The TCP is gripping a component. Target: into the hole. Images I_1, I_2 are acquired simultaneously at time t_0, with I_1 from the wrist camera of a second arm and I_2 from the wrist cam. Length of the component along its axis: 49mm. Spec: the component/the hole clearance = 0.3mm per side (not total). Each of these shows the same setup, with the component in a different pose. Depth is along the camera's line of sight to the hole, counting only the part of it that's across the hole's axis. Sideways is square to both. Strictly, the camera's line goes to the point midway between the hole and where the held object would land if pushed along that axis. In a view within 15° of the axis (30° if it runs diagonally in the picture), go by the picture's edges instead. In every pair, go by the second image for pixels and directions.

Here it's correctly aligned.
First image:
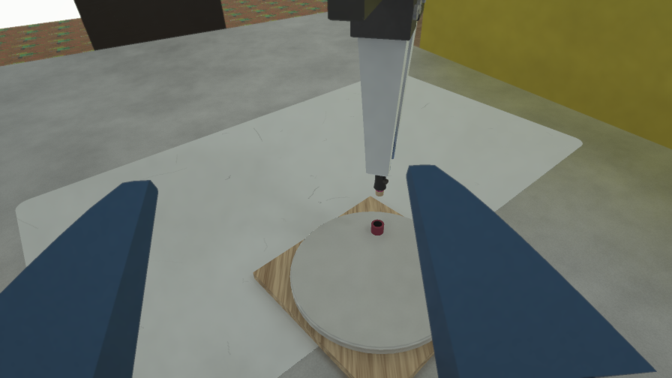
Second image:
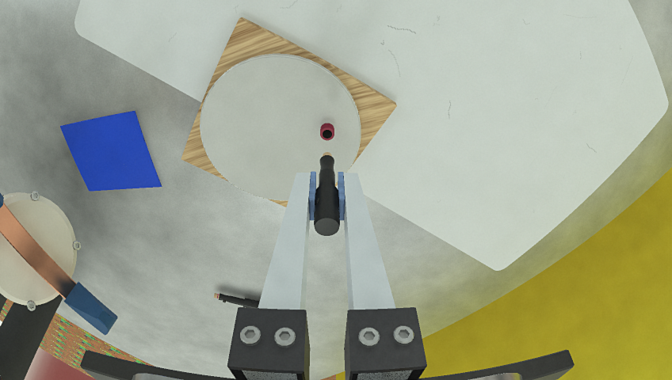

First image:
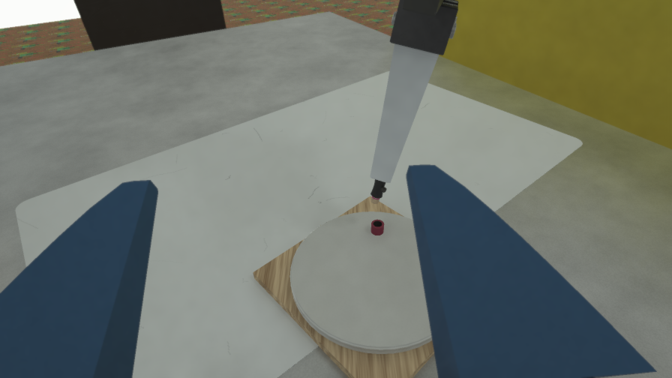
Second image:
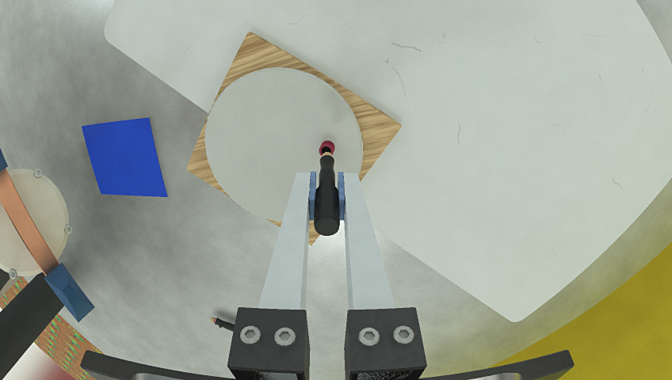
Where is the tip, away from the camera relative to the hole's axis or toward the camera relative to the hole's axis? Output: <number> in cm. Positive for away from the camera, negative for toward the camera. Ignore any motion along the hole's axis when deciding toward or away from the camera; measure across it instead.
-0.36

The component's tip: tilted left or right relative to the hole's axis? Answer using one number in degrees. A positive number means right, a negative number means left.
-11
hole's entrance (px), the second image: (326, 151)
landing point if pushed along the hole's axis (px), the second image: (331, 145)
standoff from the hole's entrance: 1.44 cm
